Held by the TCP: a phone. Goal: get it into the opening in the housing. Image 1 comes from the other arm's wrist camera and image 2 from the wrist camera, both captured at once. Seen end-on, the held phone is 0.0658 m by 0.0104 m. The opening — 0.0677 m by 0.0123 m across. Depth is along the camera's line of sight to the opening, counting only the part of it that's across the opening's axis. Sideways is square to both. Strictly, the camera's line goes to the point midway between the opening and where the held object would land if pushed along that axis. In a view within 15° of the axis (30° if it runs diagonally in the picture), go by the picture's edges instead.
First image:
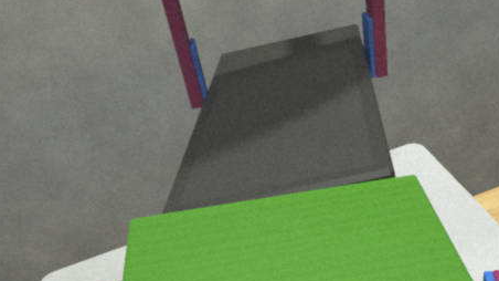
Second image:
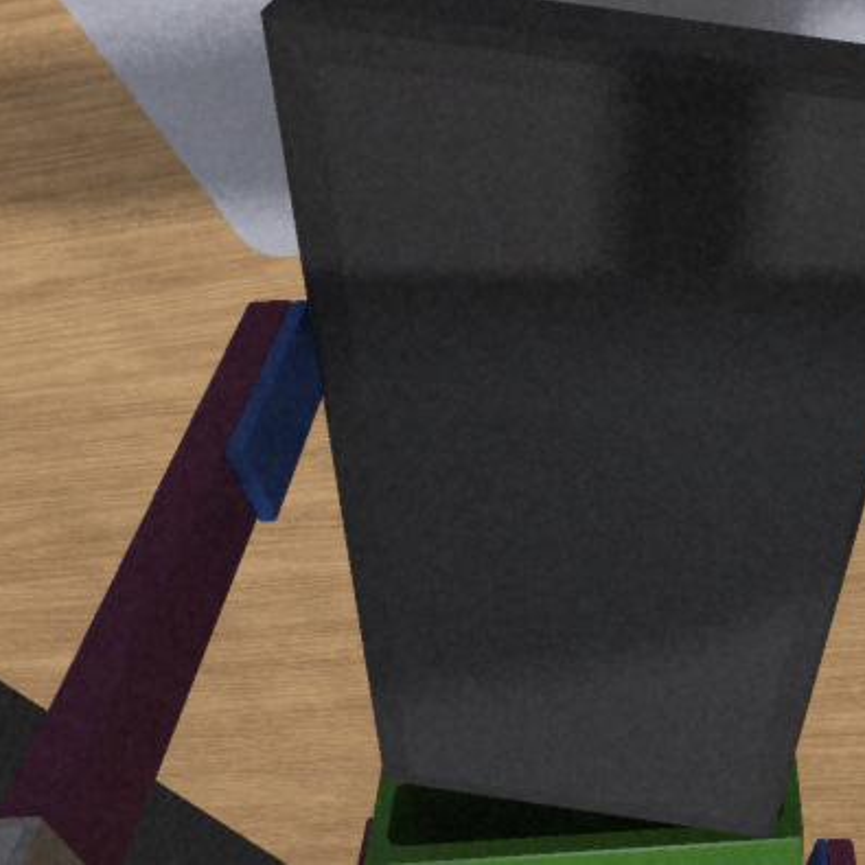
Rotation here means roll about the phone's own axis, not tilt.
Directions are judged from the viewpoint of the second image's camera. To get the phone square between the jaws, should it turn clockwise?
No

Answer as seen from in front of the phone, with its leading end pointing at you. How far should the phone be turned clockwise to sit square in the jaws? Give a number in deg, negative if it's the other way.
7
